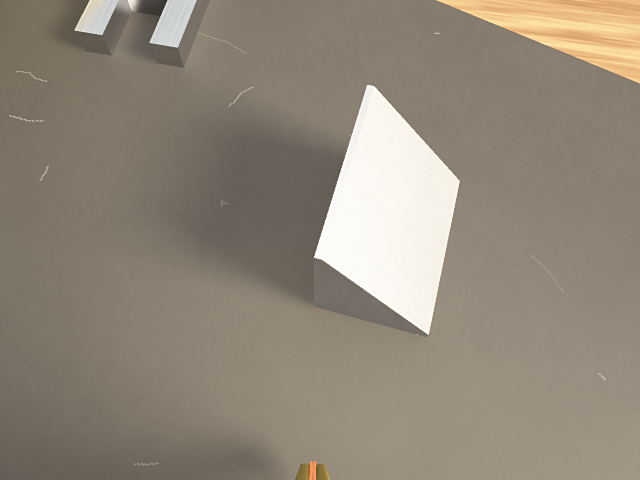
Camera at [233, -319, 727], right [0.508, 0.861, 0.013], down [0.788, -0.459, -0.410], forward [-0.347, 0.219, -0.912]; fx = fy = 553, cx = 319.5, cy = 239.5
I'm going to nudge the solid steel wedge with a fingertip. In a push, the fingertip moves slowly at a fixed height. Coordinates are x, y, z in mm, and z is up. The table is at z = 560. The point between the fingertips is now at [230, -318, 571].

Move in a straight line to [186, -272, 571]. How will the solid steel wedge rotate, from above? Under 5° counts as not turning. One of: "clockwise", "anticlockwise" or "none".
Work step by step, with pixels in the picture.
The push goes from [312, 477] to [368, 259].
In the picture, it goes mostly up.
The center of mass is at [378, 219]. Projected to the push's height, it's at [377, 225].
The push's line passes through the center of mass.
Pushing up, through the center of mass, slides it with almost no turn.
Answer: none
